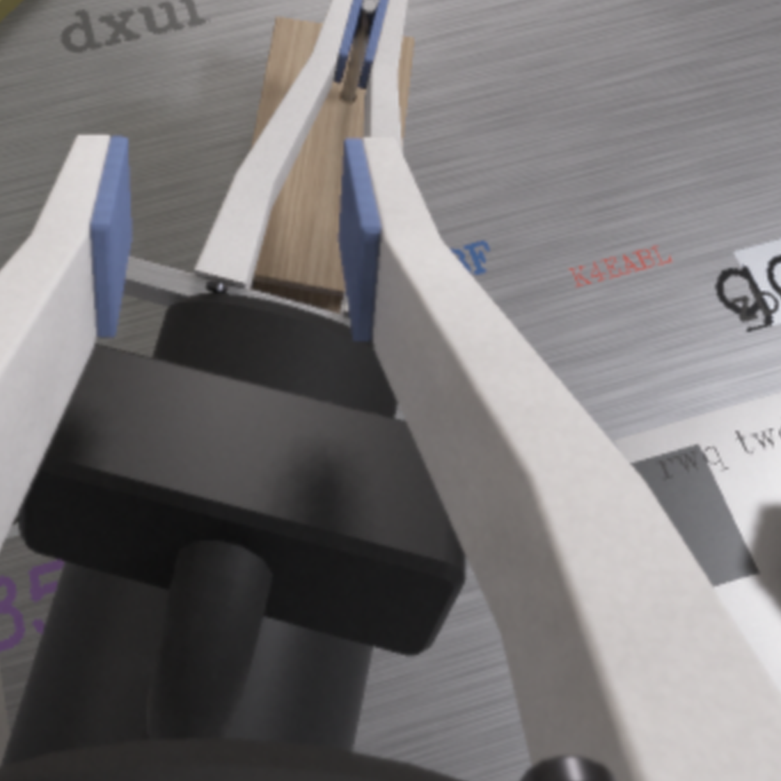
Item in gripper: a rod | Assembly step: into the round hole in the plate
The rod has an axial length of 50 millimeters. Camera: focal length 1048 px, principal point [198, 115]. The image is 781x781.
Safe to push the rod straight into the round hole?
Yes. It's lined up and straight, so slide it straight in.
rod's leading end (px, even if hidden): [348, 96]
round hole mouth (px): [348, 96]
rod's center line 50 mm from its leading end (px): [369, 5]
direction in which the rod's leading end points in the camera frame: [0.02, 0.46, 0.89]
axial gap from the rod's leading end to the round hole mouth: 0.1 mm
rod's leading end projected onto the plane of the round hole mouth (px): [348, 96]
